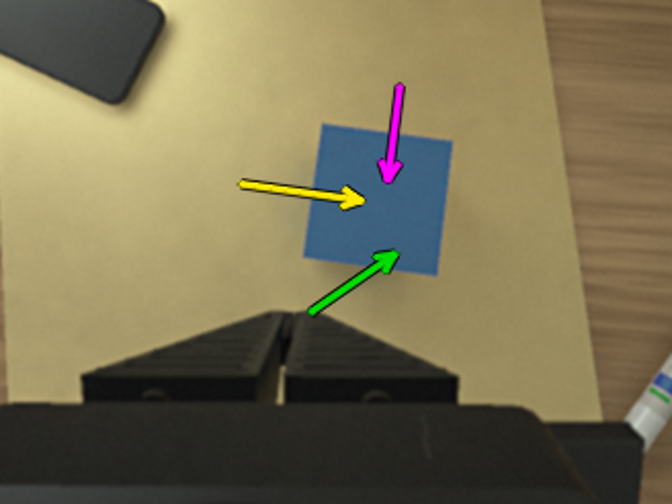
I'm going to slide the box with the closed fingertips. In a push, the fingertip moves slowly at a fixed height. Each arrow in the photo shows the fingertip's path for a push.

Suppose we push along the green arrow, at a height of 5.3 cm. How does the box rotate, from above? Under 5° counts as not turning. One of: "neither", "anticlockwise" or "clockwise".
anticlockwise
